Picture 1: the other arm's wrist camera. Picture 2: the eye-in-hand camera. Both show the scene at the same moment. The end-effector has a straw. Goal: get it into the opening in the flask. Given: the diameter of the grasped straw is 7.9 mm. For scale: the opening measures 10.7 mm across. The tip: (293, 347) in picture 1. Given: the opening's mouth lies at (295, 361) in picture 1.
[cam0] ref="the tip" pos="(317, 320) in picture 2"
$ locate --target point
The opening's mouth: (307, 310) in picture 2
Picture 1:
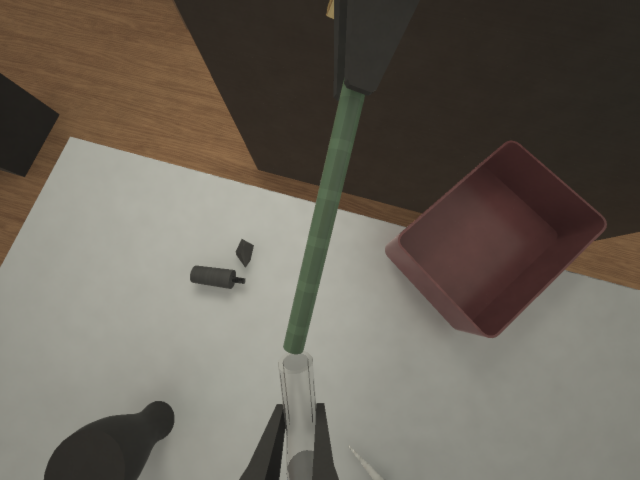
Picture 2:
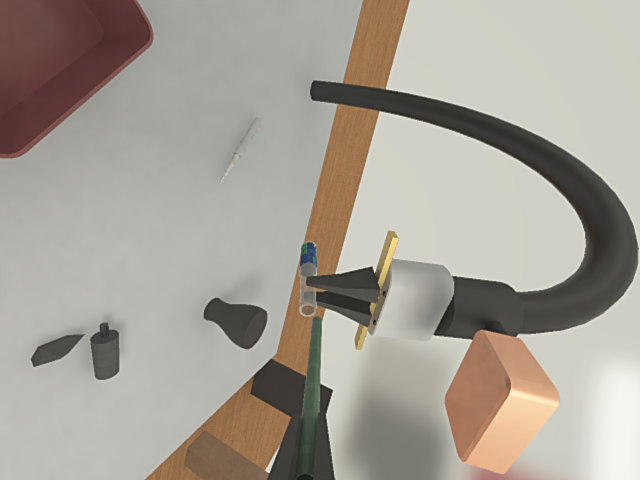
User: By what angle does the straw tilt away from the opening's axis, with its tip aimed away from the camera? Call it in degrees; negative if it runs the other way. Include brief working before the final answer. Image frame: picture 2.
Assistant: Tip at (317, 320)
50 mm back along its center line: (314, 361)
If it were straight, that would be at (319, 380)
The difference has a component of 15.5 px towards the camera
At about 1.05 px/mm, that's 15.5 / 1.05 = 14.8 mm
Its tail end leans asin(14.8 / 50) = 17° that way, so its tip points away from the camera
=> 17

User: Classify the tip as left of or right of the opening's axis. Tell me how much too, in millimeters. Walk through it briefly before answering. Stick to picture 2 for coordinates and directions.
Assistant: Tip at (317, 320), opening at (307, 310)
Gap along the axis ≈ 11.8 mm
Pushed straight in, it lands at (316, 310)
Its miss has a component of 9.2 px right
Scale that way ≈ 1.2 px/mm
Offset = 9.2 / 1.2 = 7.7 mm
=> Right, 7.7 mm
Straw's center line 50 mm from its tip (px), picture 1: (323, 217)
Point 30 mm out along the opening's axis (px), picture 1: (289, 294)
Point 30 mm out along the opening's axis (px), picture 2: (307, 339)
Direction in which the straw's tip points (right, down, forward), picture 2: [0.04, -0.20, 0.98]
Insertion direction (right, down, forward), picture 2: [-0.01, -0.48, 0.88]
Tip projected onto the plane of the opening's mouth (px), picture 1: (296, 374)

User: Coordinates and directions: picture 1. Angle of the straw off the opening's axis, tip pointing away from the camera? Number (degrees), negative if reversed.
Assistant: -3

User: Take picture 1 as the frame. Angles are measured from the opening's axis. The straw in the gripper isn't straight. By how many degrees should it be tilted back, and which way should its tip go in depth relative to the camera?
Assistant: 3°, tip away from the camera
